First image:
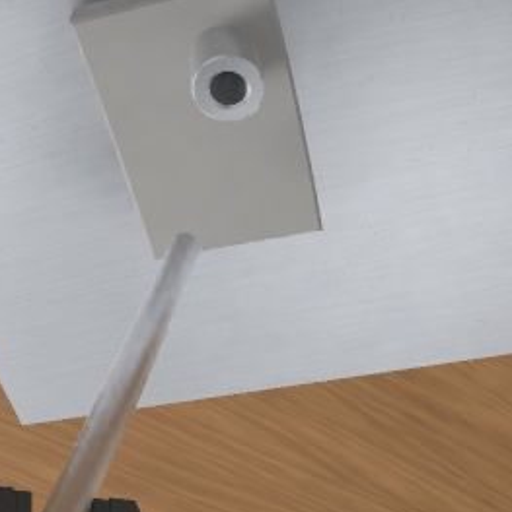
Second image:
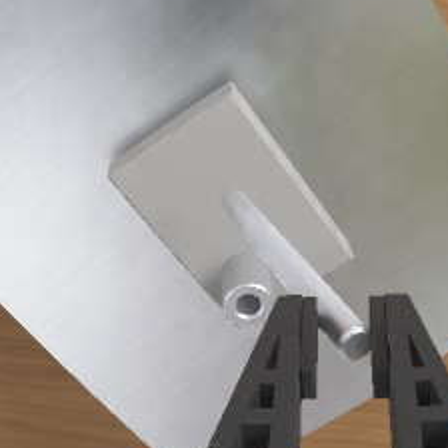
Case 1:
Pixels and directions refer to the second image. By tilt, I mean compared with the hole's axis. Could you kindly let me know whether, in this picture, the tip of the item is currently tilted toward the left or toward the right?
The tip is tilted toward the left.
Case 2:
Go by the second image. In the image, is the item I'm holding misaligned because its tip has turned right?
No
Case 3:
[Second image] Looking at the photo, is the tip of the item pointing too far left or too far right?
It's pointing too far left.
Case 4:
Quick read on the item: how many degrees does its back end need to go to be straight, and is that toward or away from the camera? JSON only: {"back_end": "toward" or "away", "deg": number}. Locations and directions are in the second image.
{"back_end": "away", "deg": 6}
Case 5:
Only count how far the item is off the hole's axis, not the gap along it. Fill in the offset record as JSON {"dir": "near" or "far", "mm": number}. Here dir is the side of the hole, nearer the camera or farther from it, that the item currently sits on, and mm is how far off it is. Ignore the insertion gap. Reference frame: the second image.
{"dir": "near", "mm": 30.7}
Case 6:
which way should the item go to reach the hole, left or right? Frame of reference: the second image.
right
